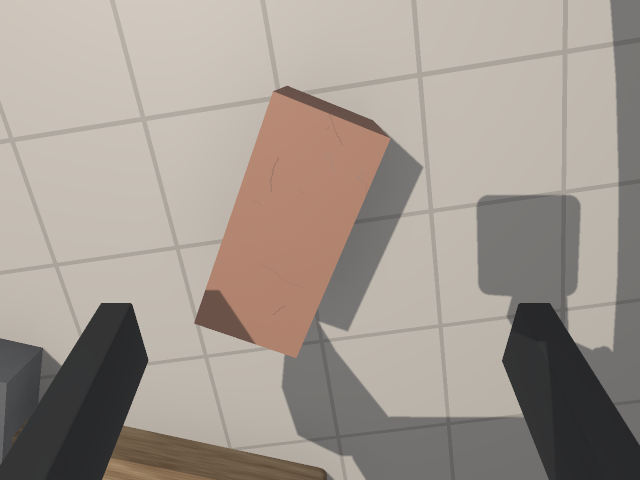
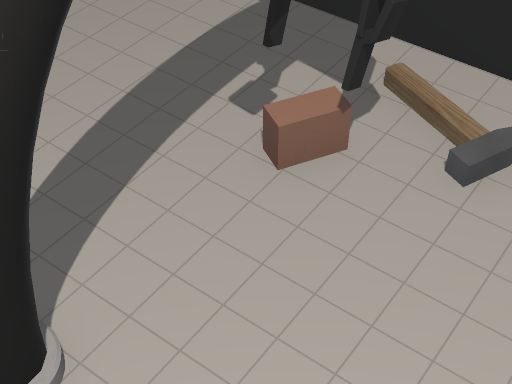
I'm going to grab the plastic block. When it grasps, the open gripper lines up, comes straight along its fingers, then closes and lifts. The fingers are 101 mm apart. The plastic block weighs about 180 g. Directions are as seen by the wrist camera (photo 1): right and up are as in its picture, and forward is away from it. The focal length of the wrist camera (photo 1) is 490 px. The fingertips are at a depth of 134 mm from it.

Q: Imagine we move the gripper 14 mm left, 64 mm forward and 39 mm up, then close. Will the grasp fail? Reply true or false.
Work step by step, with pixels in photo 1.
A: Open fingertips: (164, 206) and (413, 206)
Their height above the table: 25 mm
Way in: clear.
The fingers overlap it by 40 mm from their tips.
Width at the pads: 51 mm
Once gripped, the pads press on it head-on.
Weight: about 180 g
Center of mass: (291, 212)
The pads can hold that.
Answer: false

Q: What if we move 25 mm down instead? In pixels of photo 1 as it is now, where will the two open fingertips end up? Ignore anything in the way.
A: (140, 423) and (509, 423)
